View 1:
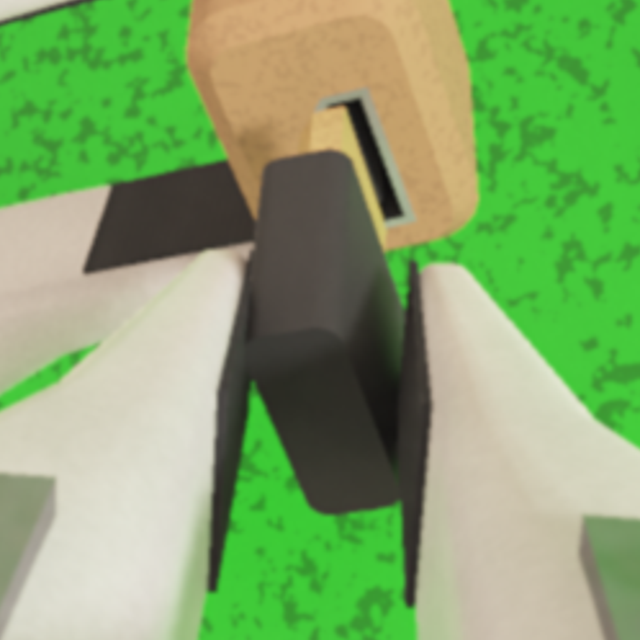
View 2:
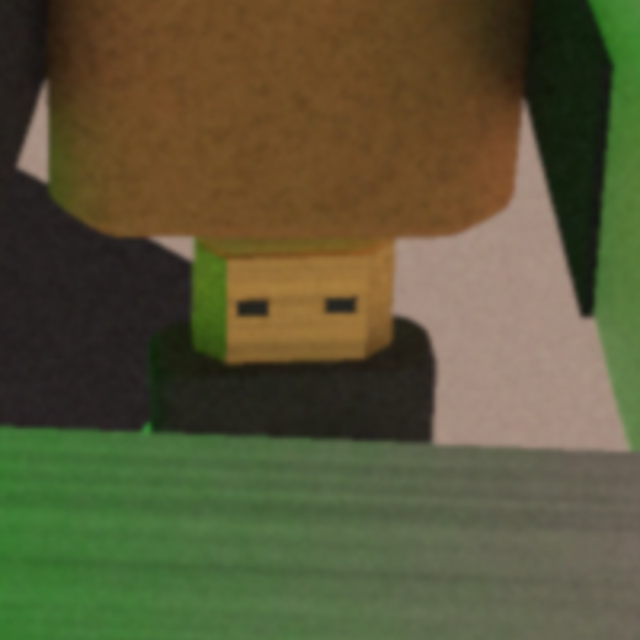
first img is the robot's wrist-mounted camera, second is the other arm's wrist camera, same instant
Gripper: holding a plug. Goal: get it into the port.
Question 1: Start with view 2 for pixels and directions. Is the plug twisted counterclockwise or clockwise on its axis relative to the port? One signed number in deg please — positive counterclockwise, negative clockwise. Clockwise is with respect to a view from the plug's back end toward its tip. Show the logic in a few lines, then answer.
Across its tip, its midline runs from (195, 239) to (395, 234)
Matched to the port, that would run from (194, 238) to (395, 235)
So it's rolled about 1° clockwise
Answer: -1
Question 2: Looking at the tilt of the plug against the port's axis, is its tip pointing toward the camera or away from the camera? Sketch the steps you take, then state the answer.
Tip at (295, 236)
10 mm back along its center line: (292, 357)
If it were straight, that would be at (289, 354)
The difference has a component of 2.4 px toward the camera
At about 8.27 px/mm, that's 2.4 / 8.27 = 0.3 mm
Its back end leans asin(0.3 / 10) = 2° that way, so its tip points away from the camera
Answer: away
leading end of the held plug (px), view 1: (340, 173)
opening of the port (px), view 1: (357, 164)
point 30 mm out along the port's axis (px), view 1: (356, 410)
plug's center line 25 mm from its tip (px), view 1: (326, 382)
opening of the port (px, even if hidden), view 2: (238, 162)
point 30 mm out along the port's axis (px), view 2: (225, 509)
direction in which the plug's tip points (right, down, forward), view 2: [0.01, -0.91, -0.42]
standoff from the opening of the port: 5.8 mm
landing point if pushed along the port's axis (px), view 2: (299, 164)
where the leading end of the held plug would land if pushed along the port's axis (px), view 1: (341, 130)
